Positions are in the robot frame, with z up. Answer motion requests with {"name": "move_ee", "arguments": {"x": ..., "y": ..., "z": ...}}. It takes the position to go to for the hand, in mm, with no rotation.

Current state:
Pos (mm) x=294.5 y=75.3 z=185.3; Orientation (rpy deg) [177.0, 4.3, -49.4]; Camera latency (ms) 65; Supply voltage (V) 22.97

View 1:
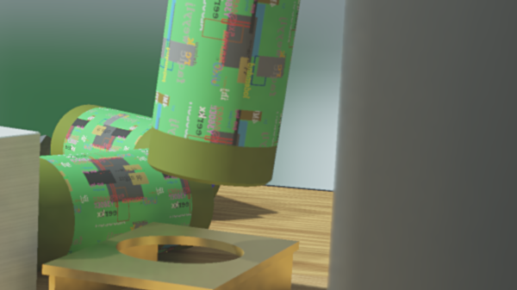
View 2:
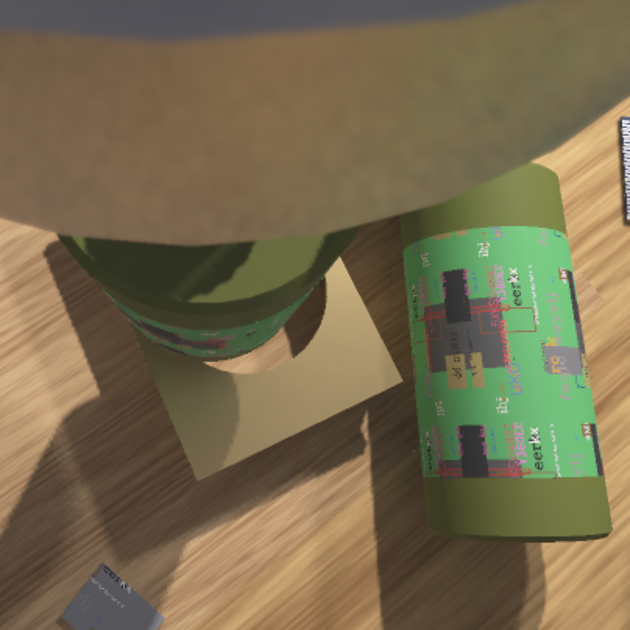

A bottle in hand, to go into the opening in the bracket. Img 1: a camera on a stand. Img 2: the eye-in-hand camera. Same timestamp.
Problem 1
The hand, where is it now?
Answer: x=294.5 y=75.3 z=185.3
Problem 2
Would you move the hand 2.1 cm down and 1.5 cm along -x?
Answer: {"name": "move_ee", "arguments": {"x": 279.5, "y": 75.3, "z": 164.3}}
